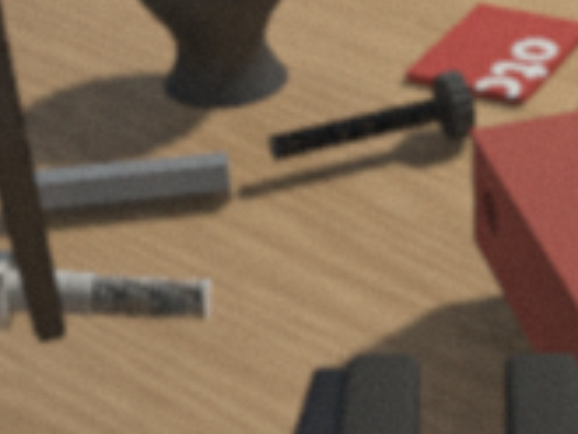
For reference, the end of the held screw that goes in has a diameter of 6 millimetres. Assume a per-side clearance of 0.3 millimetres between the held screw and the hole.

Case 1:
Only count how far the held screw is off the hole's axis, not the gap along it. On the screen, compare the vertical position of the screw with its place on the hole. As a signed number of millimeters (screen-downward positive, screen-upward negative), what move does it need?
-4.7 mm

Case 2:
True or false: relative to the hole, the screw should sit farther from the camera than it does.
True

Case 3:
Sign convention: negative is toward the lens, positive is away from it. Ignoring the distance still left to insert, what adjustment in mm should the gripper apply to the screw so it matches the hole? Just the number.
5.0

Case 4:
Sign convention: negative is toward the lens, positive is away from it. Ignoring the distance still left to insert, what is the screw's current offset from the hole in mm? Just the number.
-5.0

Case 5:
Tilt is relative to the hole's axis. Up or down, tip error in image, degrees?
Down 14°

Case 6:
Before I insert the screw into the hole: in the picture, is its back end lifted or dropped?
Lifted

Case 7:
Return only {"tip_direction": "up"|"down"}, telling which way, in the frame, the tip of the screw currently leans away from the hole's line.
{"tip_direction": "down"}

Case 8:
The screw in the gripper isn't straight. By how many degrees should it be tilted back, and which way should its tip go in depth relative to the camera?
9°, tip away from the camera
